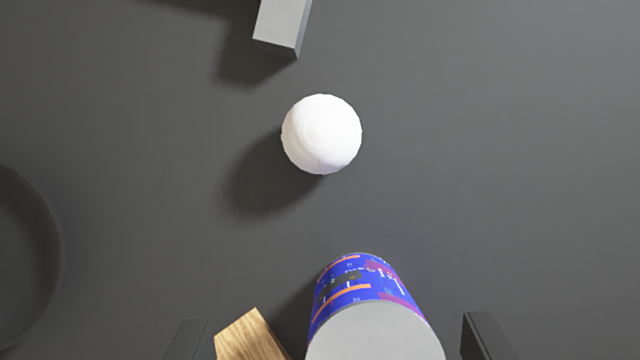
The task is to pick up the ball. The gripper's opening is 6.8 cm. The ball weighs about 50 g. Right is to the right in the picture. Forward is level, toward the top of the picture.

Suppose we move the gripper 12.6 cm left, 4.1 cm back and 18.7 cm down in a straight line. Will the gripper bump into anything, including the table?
No
